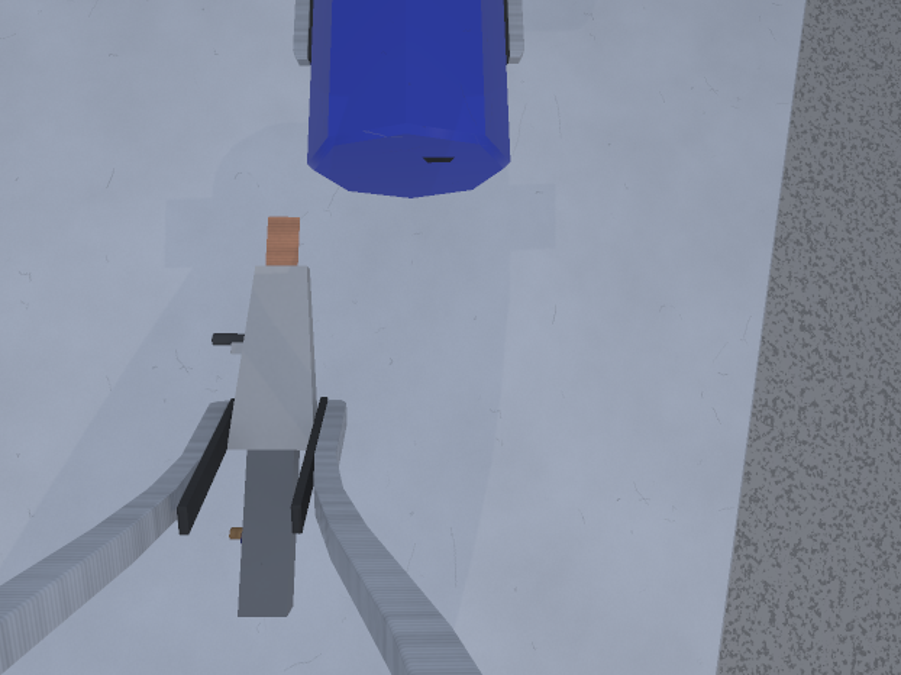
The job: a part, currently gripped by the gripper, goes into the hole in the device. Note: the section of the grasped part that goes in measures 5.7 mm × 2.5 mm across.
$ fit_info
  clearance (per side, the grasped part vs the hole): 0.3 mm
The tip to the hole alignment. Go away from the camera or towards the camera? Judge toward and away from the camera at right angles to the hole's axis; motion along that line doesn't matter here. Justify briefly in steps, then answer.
Tip at (285, 218), hole at (438, 159)
Gap along the axis ≈ 15.6 mm
Pushed straight in, it lands at (289, 136)
Its miss has a component of 19.9 px towards the camera
Scale that way ≈ 1.88 px/mm
Offset = 19.9 / 1.88 = 10.6 mm
So: Away
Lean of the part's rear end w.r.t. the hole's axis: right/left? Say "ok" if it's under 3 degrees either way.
ok
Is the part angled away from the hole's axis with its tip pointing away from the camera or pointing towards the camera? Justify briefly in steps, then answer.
If it were straight, the part would be seen about 74° from end-on
It's seen about 79° from end-on
Its rear end leans 79 - 74 = 5° away from the camera, so its tip points towards the camera
So: Towards
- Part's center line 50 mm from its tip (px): (270, 516)
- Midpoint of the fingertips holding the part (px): (280, 408)
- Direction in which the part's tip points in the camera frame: [0.01, -0.98, 0.22]
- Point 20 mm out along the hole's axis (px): (439, 257)
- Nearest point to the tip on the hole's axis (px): (439, 235)
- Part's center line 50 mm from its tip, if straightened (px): (270, 520)
